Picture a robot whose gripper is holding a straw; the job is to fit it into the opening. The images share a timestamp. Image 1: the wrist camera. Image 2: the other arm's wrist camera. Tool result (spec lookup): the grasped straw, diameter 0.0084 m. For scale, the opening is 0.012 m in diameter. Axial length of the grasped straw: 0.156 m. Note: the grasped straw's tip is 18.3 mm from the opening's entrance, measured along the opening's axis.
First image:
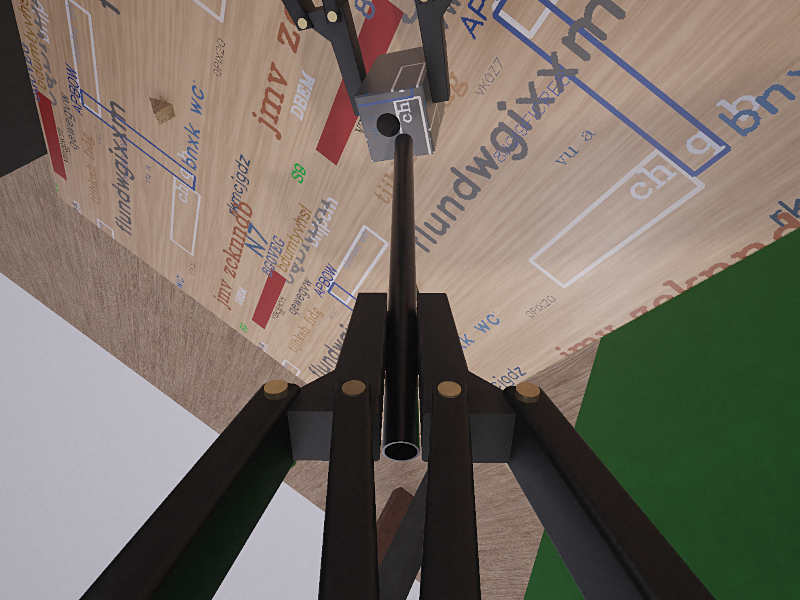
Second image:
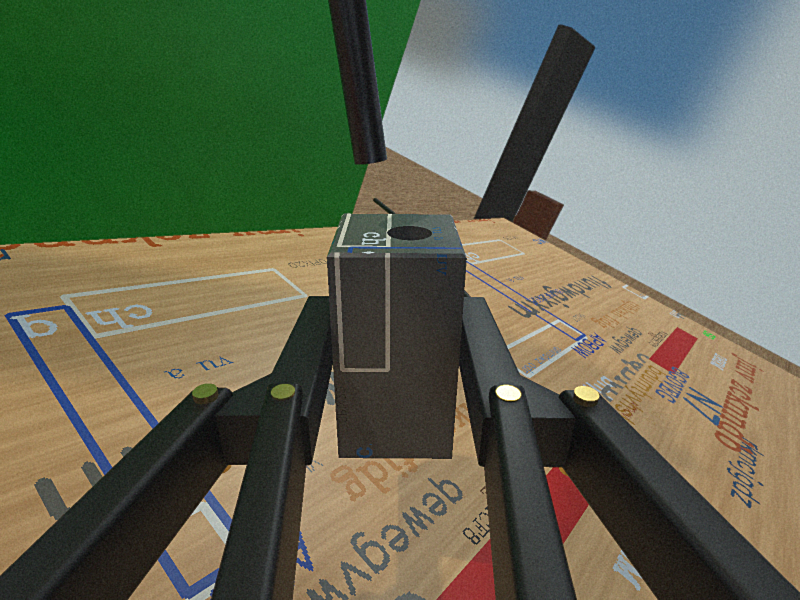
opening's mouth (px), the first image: (388, 125)
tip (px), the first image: (403, 142)
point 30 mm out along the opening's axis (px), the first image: (377, 153)
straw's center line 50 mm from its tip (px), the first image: (403, 199)
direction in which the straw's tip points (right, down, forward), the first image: [0.02, -0.67, 0.74]
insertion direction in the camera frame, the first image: [0.15, -0.67, 0.73]
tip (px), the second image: (370, 161)
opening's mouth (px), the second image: (409, 232)
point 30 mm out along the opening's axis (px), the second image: (411, 112)
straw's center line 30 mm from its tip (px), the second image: (350, 27)
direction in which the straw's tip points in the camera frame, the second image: [0.13, 0.90, 0.41]
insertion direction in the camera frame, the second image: [-0.01, 0.90, 0.43]
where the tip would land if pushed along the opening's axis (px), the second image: (371, 230)
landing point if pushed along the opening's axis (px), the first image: (409, 125)

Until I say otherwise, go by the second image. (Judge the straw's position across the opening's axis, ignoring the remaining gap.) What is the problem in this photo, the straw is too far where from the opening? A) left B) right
A

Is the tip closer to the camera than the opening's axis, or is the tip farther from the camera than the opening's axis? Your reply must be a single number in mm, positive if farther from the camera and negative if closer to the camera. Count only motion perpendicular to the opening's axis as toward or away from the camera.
1.9

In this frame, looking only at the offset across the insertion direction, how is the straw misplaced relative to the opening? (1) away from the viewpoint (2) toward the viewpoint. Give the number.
1

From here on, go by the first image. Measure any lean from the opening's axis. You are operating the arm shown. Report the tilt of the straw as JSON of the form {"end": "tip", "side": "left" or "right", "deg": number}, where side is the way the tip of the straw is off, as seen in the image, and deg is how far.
{"end": "tip", "side": "left", "deg": 7.4}
